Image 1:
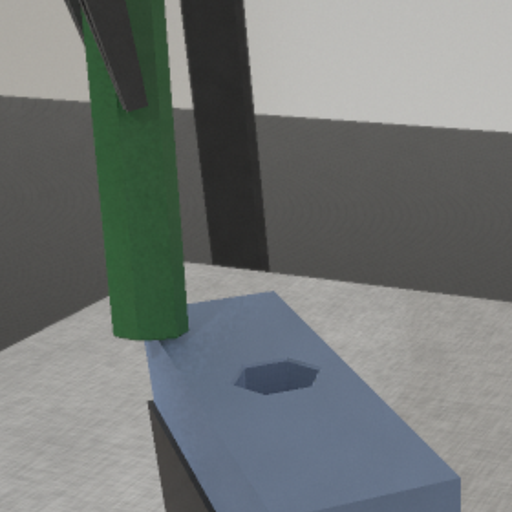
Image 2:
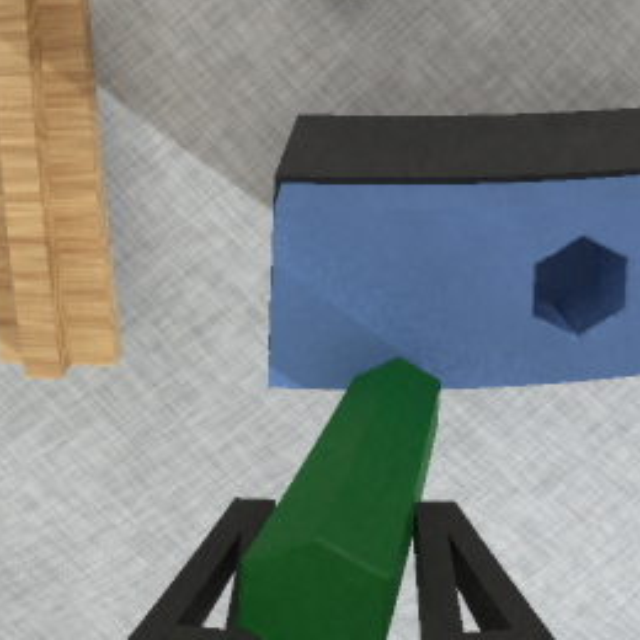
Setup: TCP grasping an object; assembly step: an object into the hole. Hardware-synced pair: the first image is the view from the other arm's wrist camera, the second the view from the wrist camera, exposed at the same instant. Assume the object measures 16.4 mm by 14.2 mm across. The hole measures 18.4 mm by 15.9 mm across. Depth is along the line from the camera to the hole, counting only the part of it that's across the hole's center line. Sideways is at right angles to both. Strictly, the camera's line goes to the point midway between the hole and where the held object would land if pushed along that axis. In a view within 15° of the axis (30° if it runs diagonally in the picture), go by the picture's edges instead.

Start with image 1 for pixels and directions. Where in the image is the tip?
(151, 335)
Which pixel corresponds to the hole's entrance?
(276, 375)
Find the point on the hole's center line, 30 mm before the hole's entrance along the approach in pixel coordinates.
(262, 230)
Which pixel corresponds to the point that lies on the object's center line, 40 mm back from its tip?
(135, 142)
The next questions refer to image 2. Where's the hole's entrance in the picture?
(581, 287)
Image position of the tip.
(396, 400)
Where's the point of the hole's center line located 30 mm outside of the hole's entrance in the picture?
(632, 341)
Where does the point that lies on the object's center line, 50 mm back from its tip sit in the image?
(352, 512)
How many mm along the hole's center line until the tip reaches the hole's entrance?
1.6 mm
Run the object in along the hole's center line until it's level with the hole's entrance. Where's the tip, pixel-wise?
(395, 396)
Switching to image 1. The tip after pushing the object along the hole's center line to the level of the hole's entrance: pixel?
(152, 341)
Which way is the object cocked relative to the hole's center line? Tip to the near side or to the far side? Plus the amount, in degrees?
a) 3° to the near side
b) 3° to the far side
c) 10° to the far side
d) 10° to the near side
d
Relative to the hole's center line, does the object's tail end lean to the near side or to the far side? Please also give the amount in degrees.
Far side, 10°
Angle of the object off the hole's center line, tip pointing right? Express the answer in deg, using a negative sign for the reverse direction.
-3
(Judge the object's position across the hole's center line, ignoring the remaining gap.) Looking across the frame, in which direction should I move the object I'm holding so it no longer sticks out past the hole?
To the right.
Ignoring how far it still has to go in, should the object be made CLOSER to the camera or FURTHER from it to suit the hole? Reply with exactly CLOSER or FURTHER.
CLOSER
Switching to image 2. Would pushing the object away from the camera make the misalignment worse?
Yes
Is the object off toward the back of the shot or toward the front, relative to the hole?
Toward the back
